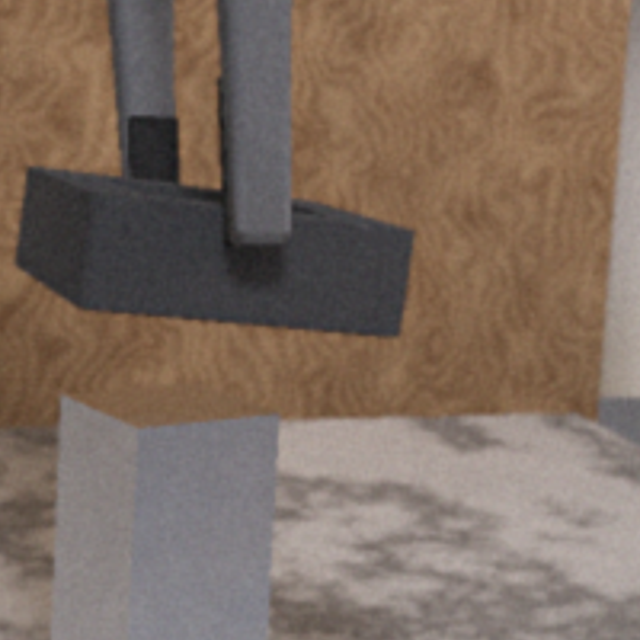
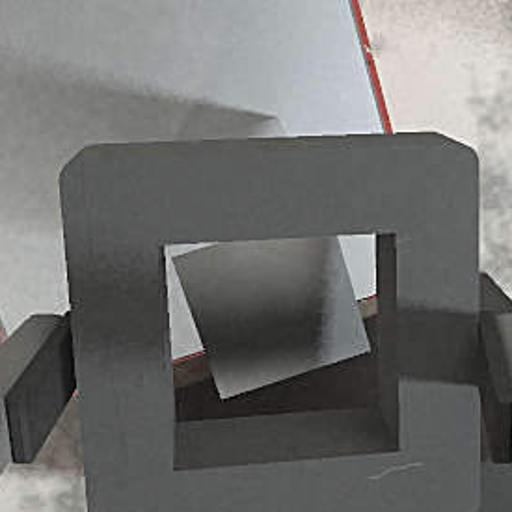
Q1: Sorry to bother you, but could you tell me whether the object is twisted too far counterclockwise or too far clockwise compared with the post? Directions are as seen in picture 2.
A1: Clockwise

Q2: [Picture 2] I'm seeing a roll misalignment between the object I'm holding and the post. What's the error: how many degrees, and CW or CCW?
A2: 15° CW

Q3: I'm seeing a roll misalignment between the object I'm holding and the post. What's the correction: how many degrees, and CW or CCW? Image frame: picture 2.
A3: 15° CCW

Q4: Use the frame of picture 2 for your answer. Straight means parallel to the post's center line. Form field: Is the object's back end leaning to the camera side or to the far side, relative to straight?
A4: The back end leans 6° to the camera side.

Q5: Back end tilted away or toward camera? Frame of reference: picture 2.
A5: toward

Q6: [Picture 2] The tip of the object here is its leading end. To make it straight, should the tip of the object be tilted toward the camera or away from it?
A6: The tip should be tilted 6° toward the camera.

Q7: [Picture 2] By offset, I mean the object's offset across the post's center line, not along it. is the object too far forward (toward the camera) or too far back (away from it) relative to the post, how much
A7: too far forward, 4 mm

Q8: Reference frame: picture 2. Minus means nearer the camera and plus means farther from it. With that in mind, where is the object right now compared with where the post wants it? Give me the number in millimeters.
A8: -4 mm
